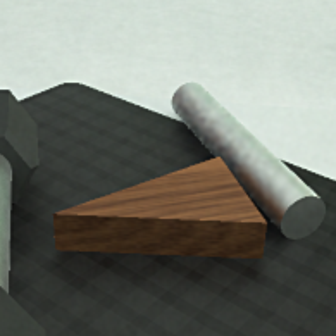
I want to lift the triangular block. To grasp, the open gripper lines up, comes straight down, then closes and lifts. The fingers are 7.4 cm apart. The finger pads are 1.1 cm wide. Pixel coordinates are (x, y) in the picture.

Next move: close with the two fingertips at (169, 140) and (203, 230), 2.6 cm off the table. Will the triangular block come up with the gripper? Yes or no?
No
